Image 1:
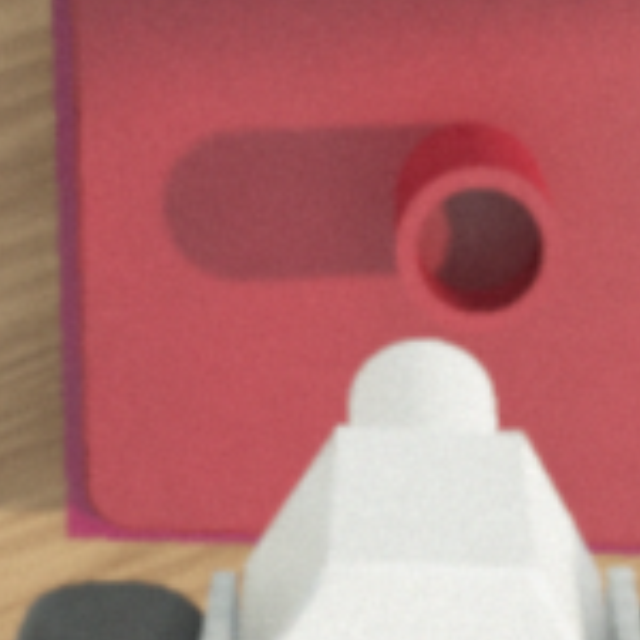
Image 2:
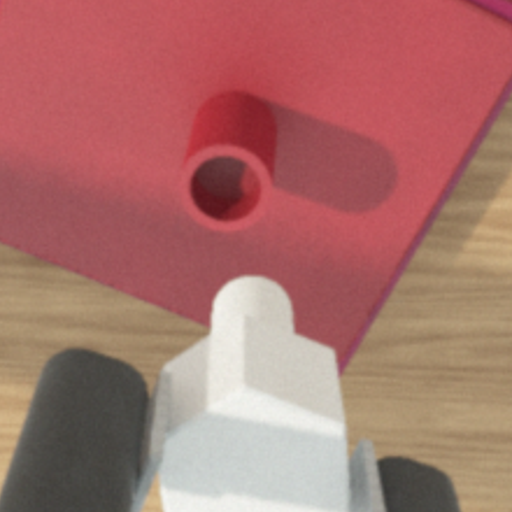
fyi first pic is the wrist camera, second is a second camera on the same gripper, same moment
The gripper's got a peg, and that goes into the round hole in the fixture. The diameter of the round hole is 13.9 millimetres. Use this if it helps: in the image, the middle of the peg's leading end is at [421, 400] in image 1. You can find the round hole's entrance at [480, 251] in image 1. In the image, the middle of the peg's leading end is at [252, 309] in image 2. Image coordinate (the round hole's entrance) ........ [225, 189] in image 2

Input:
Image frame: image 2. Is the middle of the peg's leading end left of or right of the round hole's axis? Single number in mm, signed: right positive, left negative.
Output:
7.6
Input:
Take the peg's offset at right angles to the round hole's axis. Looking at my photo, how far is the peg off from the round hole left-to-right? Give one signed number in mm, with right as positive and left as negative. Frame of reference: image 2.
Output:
+7.6 mm
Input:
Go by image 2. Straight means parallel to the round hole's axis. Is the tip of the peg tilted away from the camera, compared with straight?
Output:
Yes
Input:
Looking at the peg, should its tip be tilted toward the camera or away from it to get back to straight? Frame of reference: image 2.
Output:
toward
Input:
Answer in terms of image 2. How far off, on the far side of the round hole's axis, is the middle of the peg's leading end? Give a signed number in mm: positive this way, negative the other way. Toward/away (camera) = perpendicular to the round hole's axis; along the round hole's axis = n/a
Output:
-1.2
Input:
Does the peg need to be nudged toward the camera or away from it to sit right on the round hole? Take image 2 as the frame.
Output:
Away from it
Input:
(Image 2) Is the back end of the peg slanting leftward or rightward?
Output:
It slants rightward.
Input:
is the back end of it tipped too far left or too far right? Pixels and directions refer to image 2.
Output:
right
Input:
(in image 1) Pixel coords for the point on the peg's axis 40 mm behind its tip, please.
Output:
[424, 632]
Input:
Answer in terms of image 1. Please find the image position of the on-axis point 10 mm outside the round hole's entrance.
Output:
[484, 273]
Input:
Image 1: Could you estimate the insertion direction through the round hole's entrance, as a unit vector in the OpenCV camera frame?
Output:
[-0.04, -0.38, 0.92]
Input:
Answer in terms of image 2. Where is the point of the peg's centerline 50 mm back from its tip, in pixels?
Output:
[254, 476]
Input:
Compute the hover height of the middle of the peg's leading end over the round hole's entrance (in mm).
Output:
44.8 mm
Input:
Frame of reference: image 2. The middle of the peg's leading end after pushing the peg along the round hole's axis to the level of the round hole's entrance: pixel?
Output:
[265, 189]
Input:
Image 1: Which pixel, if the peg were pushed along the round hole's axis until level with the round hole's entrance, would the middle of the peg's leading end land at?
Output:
[414, 279]
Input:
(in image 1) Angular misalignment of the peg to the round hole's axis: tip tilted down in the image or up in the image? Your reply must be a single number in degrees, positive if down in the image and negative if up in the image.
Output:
-7
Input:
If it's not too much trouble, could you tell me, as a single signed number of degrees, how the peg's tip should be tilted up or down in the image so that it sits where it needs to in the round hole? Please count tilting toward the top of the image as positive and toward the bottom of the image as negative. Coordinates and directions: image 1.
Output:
-7°
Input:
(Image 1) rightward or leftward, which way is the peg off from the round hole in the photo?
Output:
leftward
